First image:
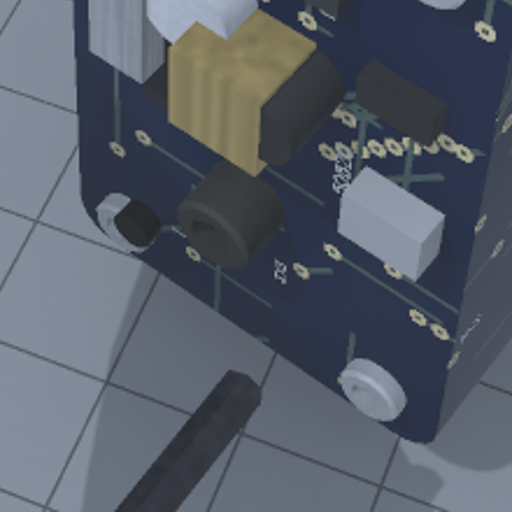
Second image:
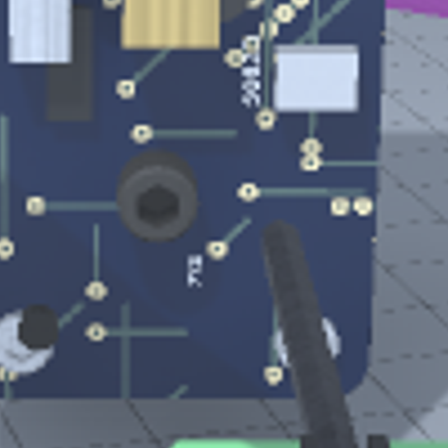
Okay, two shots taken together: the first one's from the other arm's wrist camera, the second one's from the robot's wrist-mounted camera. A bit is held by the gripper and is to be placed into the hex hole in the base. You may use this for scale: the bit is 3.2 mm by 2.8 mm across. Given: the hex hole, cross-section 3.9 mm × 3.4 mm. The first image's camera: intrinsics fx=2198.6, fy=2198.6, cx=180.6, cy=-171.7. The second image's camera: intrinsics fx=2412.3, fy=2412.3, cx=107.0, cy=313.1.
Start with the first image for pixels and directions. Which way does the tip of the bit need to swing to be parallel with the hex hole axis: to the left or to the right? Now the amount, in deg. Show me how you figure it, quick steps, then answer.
Tip at [246, 384]
10 mm back along its center line: [160, 492]
If it were straight, that would be at [157, 490]
The difference has a component of 4.0 px to the right
At about 15.2 px/mm, that's 4.0 / 15.2 = 0.3 mm
Its back end leans asin(0.3 / 10) = 2° that way, so its tip points to the left
=> right, 2 deg

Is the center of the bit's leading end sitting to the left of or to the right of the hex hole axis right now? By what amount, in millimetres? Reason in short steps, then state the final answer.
Tip at [246, 384], hex hole at [209, 238]
Gap along the axis ≈ 8.0 mm
Pushed straight in, it lands at [313, 305]
Its miss has a component of 122.1 px to the right
Scale that way ≈ 13.99 px/mm
Offset = 122.1 / 13.99 = 8.7 mm
=> right, 8.7 mm

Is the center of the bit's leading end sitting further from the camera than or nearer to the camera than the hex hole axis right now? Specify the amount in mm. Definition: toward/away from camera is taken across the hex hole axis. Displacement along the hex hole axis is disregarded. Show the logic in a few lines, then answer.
The first image: tip at [246, 384], hex hole at [209, 238]
The second image: tip at [278, 237], hex hole at [158, 206]
Let g be the gap along the axis, d the offset away from the first image's camera, and s the offset to the right in the first image
s ≈ 8.7 mm
In the first image it looks 5.6 mm out along the axis: 0.9 g + 0.44 d - 0.01 s = 5.6
In the second image it looks 2.8 mm out along the axis: 0.33 g + 0.88 d + 0.35 s = 2.8
Solving: g = 7.9 mm, d = -3.2 mm
=> nearer, 3.2 mm
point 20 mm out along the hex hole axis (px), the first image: [31, 434]
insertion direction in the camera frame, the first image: [0.62, -0.57, 0.55]
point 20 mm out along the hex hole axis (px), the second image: [161, 296]
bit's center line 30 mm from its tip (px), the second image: [318, 392]
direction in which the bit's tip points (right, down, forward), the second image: [-0.02, -0.37, 0.93]
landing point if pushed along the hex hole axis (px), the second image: [272, 203]

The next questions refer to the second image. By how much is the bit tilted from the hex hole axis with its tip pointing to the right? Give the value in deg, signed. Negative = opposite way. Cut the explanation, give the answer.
-2

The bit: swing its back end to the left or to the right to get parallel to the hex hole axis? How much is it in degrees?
left, 2 deg
